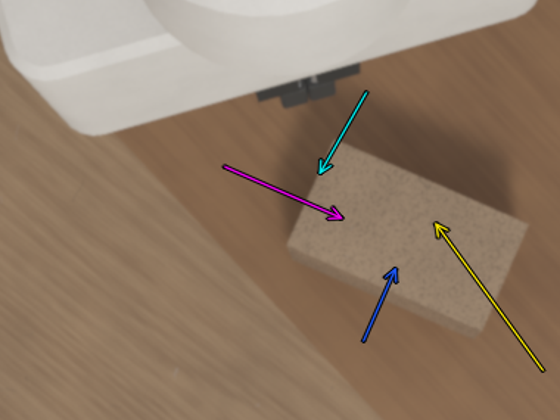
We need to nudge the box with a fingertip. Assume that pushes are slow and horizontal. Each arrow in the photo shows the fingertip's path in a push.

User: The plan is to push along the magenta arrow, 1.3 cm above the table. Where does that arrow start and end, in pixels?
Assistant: From [224, 166] to [341, 217]

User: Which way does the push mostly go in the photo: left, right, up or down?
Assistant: right

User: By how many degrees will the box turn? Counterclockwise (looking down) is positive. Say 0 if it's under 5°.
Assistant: 0
